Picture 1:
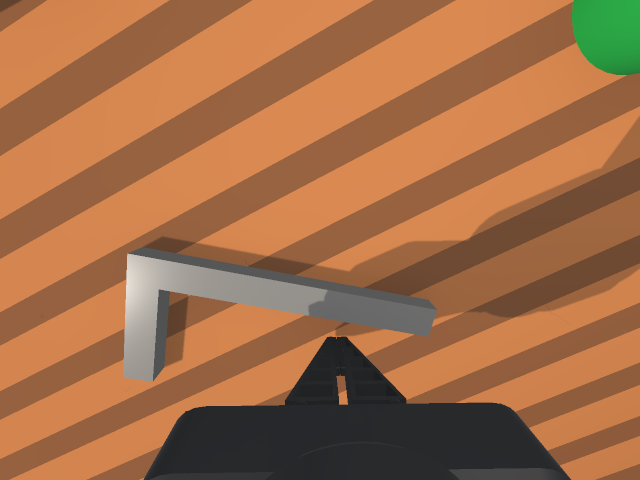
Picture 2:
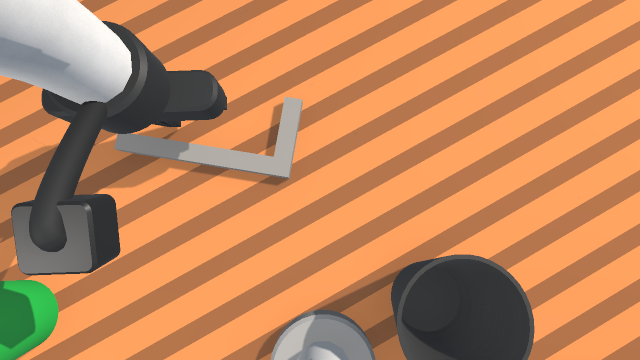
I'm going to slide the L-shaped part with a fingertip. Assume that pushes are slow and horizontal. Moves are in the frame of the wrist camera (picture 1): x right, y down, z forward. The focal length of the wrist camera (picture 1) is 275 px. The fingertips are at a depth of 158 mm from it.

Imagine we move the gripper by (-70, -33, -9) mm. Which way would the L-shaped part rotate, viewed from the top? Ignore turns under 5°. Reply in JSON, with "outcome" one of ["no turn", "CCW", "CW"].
{"outcome": "no turn"}

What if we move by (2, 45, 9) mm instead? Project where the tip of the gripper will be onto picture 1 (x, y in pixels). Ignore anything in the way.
(339, 409)

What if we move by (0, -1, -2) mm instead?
(336, 340)

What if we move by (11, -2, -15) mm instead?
(359, 347)

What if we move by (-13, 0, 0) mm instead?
(314, 340)

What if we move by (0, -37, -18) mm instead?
(338, 280)
